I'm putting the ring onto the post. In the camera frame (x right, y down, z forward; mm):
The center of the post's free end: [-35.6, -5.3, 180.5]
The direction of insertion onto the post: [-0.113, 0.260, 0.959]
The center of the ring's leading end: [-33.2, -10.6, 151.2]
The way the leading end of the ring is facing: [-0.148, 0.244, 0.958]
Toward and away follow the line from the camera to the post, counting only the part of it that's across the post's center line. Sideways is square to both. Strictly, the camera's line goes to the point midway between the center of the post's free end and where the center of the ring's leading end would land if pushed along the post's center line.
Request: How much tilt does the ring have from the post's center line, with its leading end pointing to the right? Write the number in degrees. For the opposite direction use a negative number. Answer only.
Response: -2
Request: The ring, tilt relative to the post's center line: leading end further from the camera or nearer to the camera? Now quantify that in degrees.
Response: Further, 1°
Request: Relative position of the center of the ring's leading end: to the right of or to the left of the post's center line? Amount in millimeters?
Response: Left, 1.7 mm
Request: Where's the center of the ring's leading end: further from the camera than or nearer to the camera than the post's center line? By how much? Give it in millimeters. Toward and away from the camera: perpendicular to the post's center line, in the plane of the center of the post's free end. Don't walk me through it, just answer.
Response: Nearer, 2.2 mm
